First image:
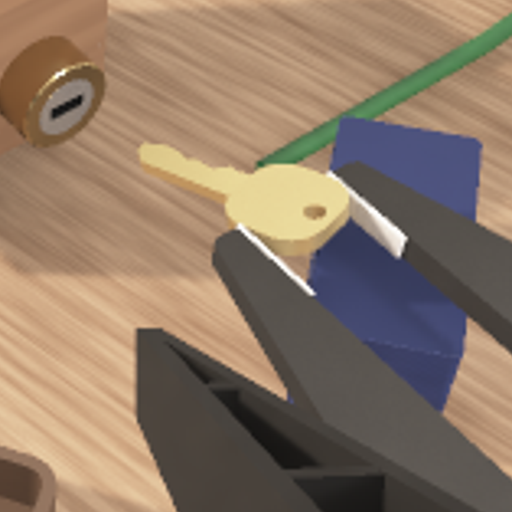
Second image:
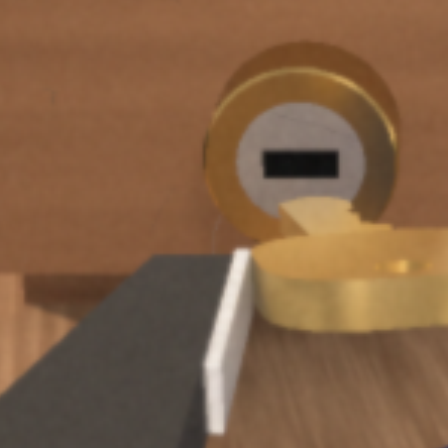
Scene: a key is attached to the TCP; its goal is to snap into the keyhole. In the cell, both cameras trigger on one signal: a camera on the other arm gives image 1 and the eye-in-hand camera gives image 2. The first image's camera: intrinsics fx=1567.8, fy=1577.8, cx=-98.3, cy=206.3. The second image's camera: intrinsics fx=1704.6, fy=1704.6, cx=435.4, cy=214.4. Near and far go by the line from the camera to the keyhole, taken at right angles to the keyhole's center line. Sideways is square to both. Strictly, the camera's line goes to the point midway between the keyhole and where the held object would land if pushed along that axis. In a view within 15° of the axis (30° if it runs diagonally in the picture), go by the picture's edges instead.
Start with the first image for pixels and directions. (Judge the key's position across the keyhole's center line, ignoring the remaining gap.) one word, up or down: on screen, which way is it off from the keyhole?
up
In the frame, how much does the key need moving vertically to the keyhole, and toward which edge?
3.7 mm, toward the bottom edge
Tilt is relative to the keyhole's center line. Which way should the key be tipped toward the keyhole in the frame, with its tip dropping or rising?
rising
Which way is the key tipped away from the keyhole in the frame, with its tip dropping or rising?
dropping
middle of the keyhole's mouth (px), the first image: [66, 107]
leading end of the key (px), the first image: [141, 151]
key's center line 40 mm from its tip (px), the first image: [323, 222]
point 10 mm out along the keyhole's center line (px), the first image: [97, 136]
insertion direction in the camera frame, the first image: [-0.54, -0.61, 0.58]
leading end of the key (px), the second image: [313, 210]
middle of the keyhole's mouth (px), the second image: [300, 163]
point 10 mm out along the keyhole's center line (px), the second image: [293, 197]
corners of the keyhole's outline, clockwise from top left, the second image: [261, 148], [338, 148], [339, 178], [263, 178]
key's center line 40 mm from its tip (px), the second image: [409, 295]
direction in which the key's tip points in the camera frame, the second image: [-0.23, -0.15, 0.96]
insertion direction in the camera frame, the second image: [0.00, -0.36, 0.93]
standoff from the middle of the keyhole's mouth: 20.2 mm
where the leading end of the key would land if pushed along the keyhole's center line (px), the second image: [326, 139]
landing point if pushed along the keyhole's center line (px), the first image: [77, 92]
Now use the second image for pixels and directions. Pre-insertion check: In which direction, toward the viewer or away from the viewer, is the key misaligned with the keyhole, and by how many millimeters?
Toward the viewer, 3.1 mm
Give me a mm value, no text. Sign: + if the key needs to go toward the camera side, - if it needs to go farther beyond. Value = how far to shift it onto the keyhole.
-3.1
